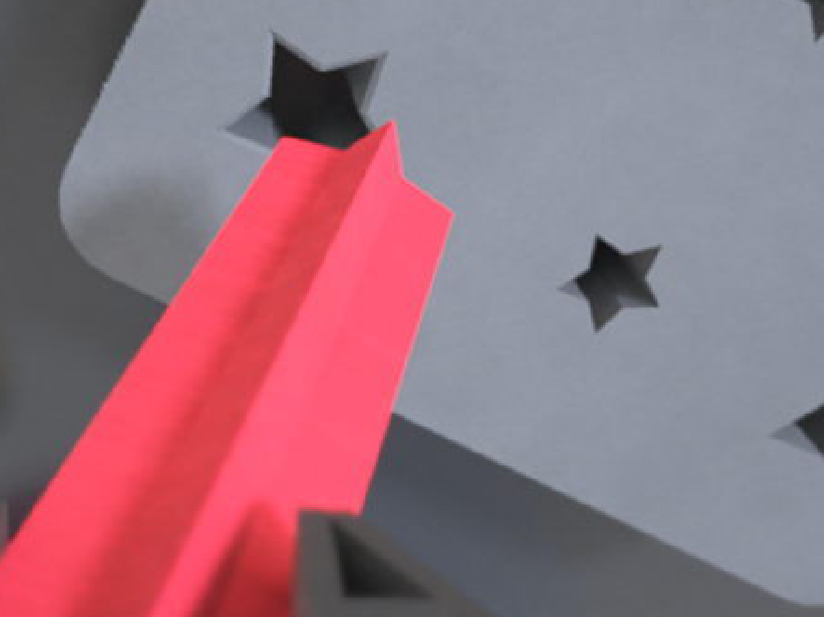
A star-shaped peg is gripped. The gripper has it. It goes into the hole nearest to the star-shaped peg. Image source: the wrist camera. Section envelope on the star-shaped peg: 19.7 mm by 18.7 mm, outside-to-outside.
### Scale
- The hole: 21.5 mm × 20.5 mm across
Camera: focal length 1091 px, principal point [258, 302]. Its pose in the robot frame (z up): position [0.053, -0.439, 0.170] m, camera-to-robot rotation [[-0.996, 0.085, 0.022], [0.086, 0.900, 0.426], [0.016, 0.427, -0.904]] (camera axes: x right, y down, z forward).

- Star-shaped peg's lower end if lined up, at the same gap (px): [325, 182]

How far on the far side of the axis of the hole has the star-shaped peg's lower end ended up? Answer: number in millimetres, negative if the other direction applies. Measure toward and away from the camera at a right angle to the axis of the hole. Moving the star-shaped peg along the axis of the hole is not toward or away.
2.6
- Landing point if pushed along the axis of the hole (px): [339, 133]

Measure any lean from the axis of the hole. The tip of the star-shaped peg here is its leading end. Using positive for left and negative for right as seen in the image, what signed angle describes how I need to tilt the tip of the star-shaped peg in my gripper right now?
19°

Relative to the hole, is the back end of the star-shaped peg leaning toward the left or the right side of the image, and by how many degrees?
Toward the left side, 19 degrees

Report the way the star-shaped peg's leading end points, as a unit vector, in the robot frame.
[-0.32, -0.11, -0.94]
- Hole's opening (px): [311, 120]

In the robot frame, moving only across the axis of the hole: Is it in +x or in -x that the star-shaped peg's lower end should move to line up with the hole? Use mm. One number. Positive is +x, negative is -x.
3.4

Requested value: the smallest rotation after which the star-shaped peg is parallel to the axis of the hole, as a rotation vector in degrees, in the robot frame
[6, -18, 0]

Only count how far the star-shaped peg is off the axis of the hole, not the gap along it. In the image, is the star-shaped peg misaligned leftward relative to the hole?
No

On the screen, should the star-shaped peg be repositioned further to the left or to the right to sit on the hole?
It should be repositioned further to the left.

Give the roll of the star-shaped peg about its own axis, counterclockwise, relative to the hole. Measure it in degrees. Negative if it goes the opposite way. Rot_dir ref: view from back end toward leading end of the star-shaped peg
27
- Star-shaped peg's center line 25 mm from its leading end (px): [297, 323]
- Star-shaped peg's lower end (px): [357, 197]

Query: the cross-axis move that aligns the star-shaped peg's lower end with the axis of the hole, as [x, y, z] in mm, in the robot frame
[3.4, -2.0, 0.0]

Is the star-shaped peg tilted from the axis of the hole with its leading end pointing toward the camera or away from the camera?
Toward

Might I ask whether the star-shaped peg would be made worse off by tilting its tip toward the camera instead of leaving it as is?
Yes
